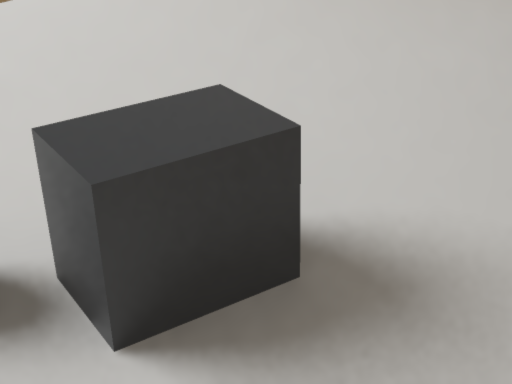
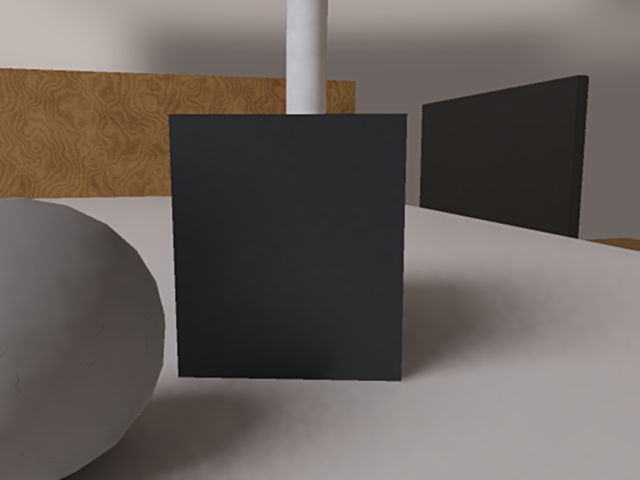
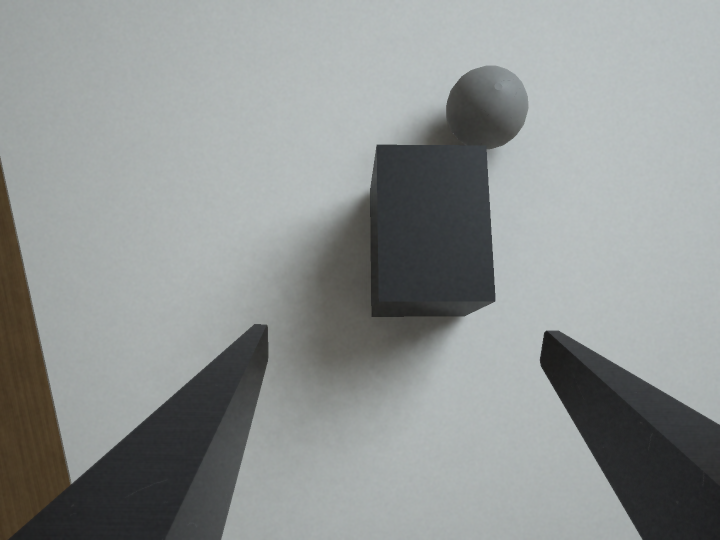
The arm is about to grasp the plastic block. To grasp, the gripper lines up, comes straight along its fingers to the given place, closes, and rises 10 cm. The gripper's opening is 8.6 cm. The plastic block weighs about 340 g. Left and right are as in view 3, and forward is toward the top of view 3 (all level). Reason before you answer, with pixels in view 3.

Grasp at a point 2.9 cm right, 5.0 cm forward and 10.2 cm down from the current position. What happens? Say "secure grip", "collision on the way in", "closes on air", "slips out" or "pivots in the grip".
Open fingertips: (354, 258) and (516, 262)
Their height above the table: 7.1 cm
Way in: clear.
The fingers overlap it by 0.4 cm from their tips.
Width at the pads: 6.0 cm
Once gripped, the pads press on it head-on.
Weight: about 340 g
Center of mass: (424, 238)
The pads can hold that.
Answer: secure grip
